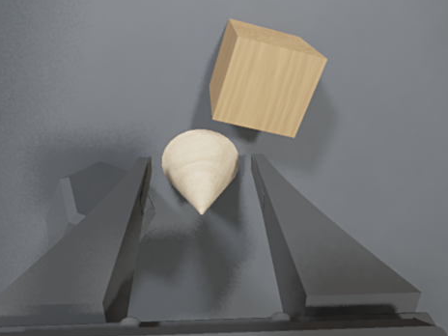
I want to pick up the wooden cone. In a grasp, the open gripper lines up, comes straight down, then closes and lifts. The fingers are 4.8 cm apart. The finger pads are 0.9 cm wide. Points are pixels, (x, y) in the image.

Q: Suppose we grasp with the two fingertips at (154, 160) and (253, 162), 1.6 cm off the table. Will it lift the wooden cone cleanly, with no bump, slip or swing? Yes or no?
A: No
